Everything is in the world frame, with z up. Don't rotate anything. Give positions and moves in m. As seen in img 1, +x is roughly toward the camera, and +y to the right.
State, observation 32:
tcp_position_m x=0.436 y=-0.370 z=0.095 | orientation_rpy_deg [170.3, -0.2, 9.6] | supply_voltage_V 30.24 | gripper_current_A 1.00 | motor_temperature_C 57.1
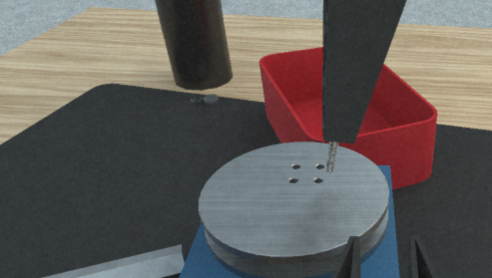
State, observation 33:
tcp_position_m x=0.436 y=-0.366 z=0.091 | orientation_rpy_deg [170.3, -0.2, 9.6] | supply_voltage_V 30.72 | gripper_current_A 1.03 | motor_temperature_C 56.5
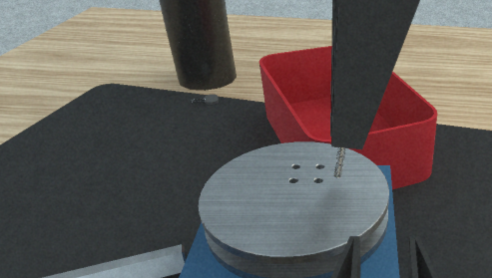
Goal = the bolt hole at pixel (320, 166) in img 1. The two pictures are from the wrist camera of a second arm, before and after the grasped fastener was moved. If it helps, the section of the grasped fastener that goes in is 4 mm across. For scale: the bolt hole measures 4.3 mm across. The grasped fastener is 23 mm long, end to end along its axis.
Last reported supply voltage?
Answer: 30.72 V
